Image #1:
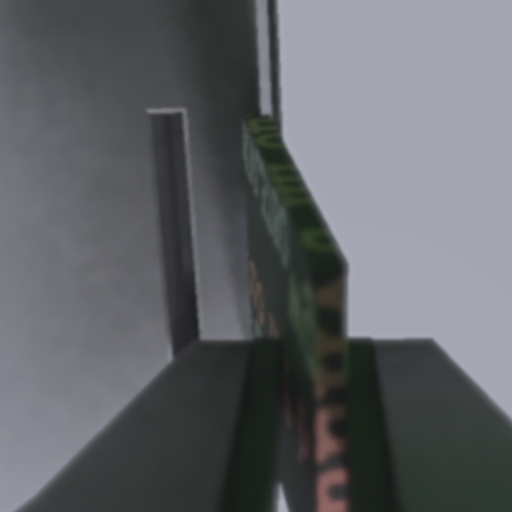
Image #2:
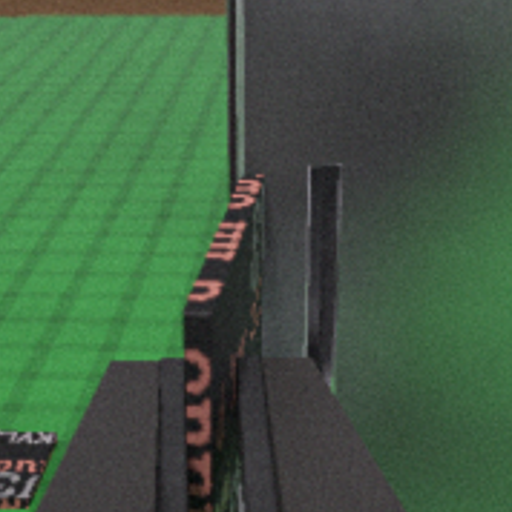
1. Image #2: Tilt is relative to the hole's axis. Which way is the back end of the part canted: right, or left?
It's canted left.

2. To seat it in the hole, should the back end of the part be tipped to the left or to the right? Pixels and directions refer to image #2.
right

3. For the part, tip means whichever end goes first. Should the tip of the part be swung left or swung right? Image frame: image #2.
It should be swung left.

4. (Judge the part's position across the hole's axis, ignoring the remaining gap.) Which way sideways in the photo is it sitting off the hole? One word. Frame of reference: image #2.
left
